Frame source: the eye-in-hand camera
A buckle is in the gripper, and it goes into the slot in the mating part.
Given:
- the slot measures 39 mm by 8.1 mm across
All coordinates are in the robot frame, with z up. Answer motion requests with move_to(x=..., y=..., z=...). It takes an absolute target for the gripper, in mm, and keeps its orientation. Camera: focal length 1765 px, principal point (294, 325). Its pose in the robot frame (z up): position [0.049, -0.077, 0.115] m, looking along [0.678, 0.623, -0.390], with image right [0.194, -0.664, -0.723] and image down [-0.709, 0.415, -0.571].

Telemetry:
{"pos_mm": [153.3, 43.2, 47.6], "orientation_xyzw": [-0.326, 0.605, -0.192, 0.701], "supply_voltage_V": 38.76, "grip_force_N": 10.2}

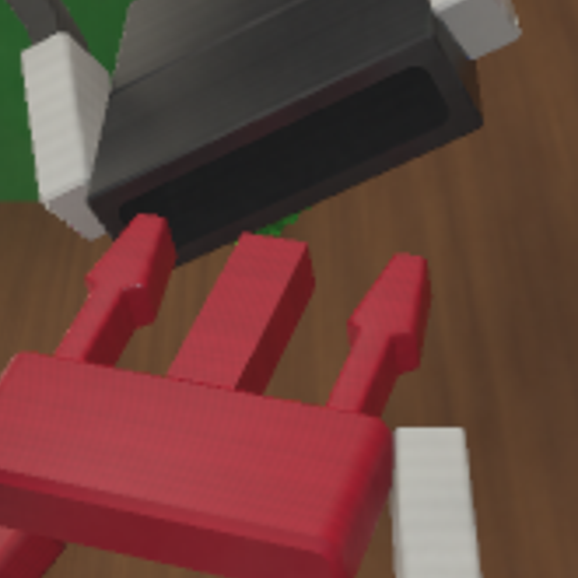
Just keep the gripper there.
move_to(x=153.3, y=43.2, z=47.6)
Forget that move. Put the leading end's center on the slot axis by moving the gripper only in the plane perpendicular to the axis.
move_to(x=154.2, y=39.4, z=51.8)
